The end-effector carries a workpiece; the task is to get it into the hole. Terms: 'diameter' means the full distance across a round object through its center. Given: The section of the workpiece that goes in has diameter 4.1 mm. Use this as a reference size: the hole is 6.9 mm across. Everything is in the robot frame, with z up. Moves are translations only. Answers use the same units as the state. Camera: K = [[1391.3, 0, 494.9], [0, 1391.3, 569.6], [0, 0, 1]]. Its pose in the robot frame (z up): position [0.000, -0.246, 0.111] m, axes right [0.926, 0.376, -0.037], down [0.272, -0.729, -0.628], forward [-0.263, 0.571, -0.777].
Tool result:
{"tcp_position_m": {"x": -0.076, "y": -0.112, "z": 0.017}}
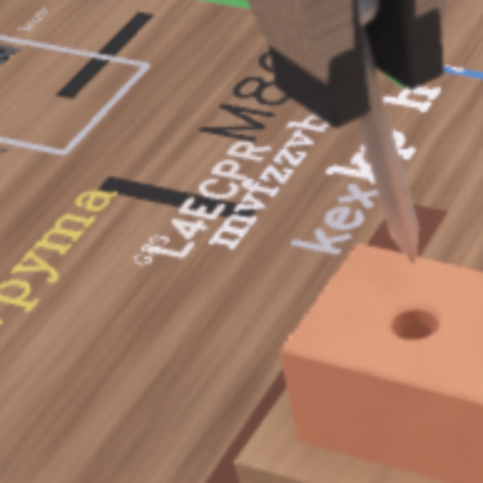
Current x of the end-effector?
-0.076 m

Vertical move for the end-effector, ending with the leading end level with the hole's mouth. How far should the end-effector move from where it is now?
{"x": 0.000, "y": 0.000, "z": -0.010}

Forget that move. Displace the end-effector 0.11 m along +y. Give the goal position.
{"x": -0.076, "y": -0.002, "z": 0.017}
